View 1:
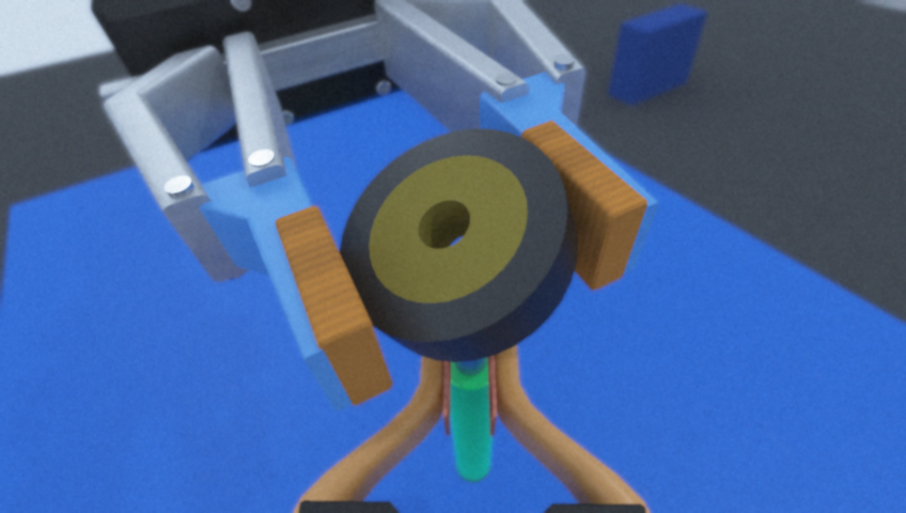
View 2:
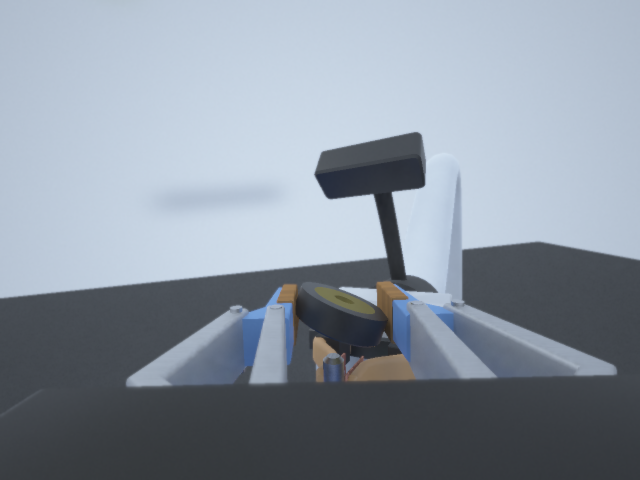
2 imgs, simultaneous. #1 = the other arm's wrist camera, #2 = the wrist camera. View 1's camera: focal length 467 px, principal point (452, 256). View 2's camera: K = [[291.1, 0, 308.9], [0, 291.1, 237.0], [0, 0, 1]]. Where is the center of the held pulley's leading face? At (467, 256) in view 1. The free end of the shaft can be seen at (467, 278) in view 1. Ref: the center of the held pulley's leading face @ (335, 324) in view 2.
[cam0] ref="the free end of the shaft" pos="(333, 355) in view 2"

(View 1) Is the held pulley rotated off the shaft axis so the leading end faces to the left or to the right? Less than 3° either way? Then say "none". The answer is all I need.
Right
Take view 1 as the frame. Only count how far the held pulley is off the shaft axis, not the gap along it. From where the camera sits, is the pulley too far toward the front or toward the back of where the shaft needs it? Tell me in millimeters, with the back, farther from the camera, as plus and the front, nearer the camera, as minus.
-4.3 mm
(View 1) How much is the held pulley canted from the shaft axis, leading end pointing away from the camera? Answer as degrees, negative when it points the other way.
+9
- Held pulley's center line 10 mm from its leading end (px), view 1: (448, 230)
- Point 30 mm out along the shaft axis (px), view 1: (464, 177)
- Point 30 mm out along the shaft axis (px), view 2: (331, 290)
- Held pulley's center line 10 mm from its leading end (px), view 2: (342, 304)
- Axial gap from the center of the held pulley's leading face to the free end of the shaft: 1.33 cm
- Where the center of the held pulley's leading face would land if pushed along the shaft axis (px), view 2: (336, 351)
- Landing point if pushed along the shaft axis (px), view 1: (468, 294)
